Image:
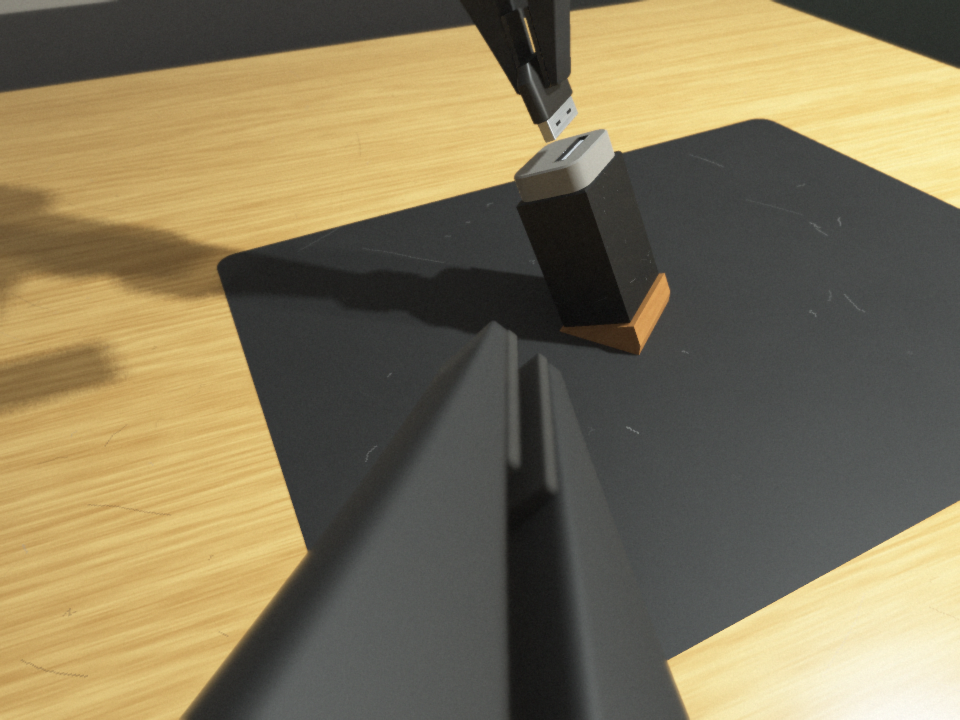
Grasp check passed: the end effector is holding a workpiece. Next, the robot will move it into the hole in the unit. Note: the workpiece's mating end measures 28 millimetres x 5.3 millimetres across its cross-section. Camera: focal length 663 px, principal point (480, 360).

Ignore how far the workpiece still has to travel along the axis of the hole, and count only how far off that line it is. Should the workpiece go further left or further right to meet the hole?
right
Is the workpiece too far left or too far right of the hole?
left
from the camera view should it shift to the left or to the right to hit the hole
to the right
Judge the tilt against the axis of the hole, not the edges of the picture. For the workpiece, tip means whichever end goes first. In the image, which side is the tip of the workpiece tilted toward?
Right
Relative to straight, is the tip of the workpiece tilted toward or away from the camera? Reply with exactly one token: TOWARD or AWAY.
AWAY
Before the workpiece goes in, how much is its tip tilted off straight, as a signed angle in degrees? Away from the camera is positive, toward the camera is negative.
+2°
